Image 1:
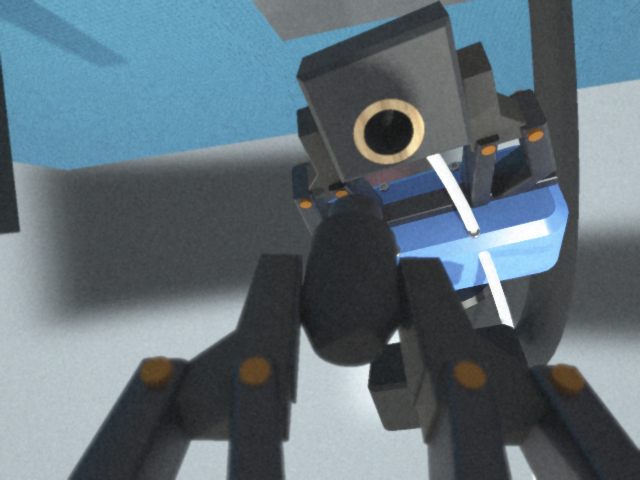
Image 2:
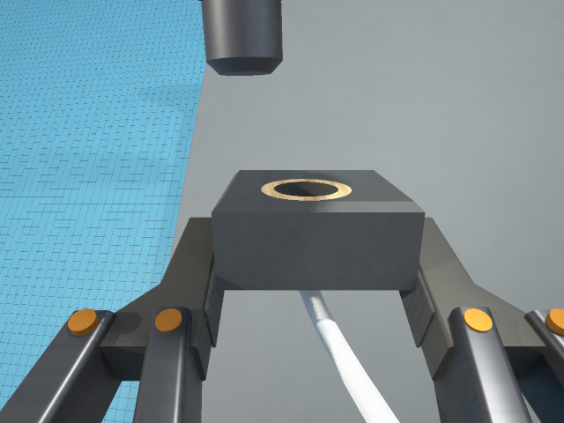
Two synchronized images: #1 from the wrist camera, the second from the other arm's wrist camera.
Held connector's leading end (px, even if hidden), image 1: [355, 211]
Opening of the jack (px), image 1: [388, 133]
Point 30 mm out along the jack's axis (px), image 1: [394, 189]
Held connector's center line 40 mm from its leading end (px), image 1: [347, 332]
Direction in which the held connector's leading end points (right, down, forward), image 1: [0.11, -0.65, 0.76]
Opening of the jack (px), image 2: [306, 188]
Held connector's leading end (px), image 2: [245, 73]
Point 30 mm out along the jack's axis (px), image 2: [308, 45]
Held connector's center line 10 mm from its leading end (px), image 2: [242, 15]
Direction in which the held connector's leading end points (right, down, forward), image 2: [0.03, 0.96, 0.28]
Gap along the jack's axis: 24 mm
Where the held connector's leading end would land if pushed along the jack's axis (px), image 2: [248, 196]
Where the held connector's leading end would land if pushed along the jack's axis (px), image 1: [356, 165]
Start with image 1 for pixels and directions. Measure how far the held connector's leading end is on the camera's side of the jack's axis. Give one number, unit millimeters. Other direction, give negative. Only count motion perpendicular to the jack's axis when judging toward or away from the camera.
-10
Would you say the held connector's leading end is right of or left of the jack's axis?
Left
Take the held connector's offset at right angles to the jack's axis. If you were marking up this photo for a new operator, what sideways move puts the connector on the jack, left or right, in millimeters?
Right, 10 mm
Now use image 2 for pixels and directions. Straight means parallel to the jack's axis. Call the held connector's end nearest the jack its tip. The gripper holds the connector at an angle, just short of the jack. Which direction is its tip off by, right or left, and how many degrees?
Right, 1.7 degrees
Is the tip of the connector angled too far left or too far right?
Too far right
